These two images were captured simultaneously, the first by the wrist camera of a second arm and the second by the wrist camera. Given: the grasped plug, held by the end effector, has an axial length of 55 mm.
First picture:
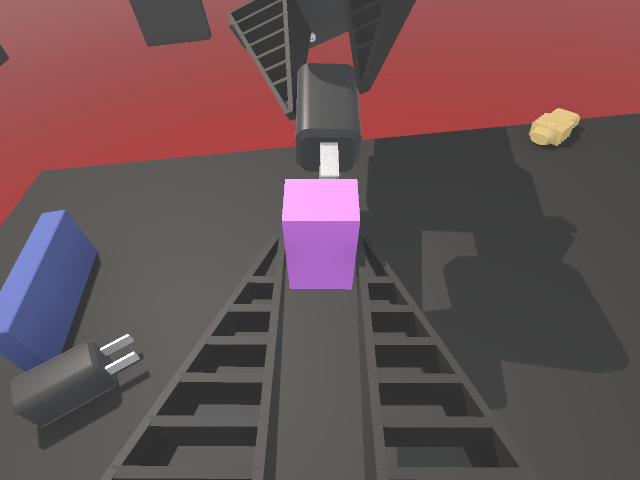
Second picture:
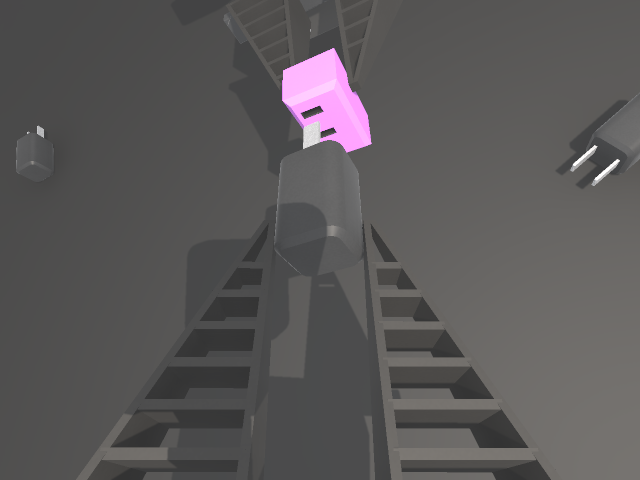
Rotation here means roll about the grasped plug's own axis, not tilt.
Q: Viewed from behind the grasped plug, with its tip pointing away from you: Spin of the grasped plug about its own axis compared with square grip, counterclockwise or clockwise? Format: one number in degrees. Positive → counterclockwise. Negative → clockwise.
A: 27
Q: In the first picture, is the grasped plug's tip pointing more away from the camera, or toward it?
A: Toward
